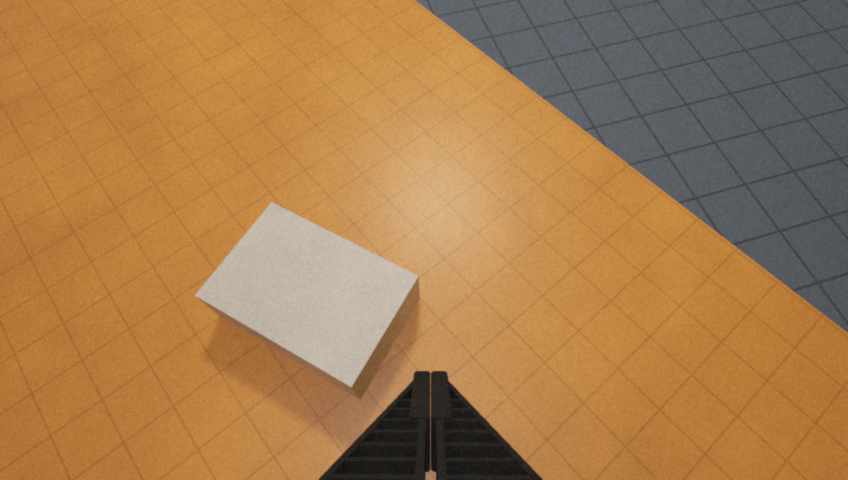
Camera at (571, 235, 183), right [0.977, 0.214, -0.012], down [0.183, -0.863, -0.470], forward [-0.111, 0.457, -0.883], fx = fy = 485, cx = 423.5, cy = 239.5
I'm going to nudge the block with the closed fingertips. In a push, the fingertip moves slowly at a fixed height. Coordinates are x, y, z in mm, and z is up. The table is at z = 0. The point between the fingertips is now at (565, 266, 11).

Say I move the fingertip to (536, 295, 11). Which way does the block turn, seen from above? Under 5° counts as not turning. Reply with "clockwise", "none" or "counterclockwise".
counterclockwise

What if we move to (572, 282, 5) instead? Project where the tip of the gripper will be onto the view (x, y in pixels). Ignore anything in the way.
(458, 355)

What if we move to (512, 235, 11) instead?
(253, 453)

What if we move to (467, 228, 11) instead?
(117, 444)

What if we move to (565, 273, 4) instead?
(434, 377)

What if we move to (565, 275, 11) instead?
(436, 366)
